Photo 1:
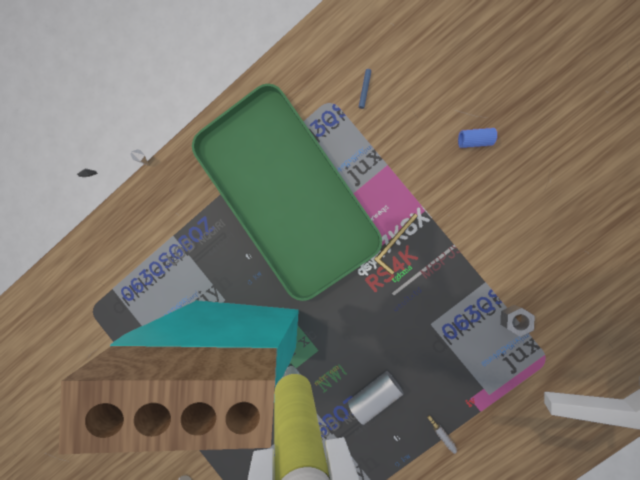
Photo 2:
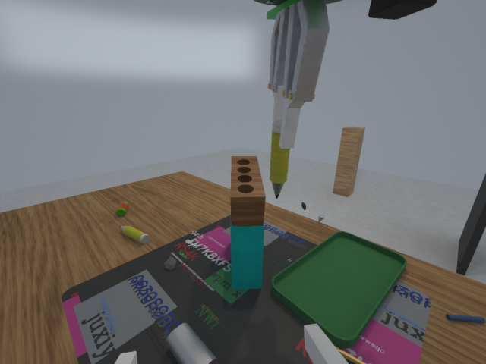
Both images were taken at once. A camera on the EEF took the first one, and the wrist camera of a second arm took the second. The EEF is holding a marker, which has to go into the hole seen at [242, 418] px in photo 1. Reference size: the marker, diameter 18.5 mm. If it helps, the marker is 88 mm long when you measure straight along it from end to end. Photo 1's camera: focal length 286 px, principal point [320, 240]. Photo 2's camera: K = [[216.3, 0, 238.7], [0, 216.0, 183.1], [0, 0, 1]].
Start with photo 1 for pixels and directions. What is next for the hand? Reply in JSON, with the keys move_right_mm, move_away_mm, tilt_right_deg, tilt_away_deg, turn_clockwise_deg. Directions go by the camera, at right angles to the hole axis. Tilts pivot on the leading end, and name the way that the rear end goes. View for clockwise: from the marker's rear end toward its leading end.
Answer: {"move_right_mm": -25.2, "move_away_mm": 35.4, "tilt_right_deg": -2, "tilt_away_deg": -2, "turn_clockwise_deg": 0}
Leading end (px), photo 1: [290, 364]
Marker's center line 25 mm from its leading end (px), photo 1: [293, 390]
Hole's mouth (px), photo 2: [245, 188]
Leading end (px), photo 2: [276, 198]
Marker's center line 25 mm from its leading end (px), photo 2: [278, 179]
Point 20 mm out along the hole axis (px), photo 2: [245, 174]
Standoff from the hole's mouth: 4 mm
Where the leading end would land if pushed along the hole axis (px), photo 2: [276, 200]
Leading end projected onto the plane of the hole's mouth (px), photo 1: [290, 361]
